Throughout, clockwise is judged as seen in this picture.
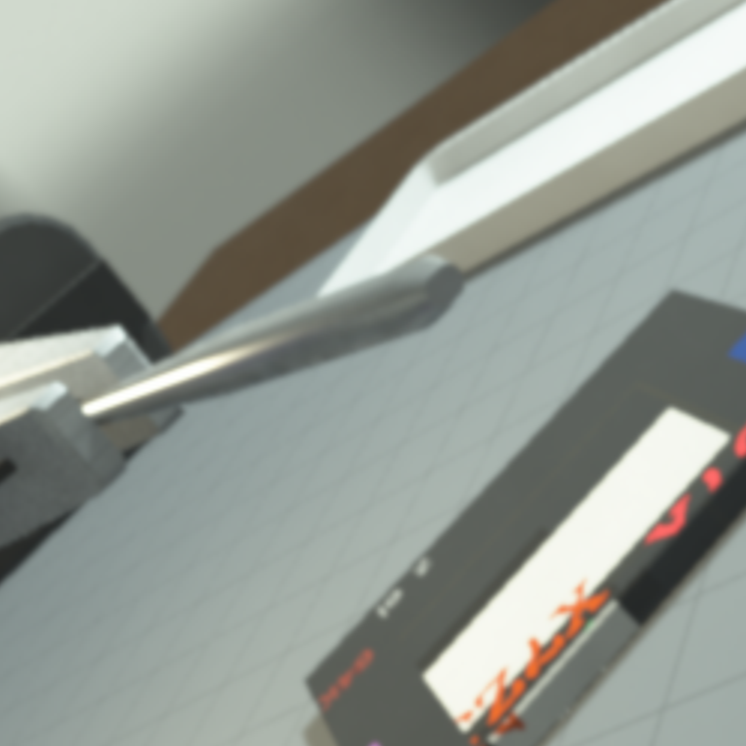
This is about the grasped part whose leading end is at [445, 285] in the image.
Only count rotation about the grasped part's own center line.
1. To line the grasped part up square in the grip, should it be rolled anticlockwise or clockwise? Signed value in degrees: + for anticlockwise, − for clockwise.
4.3
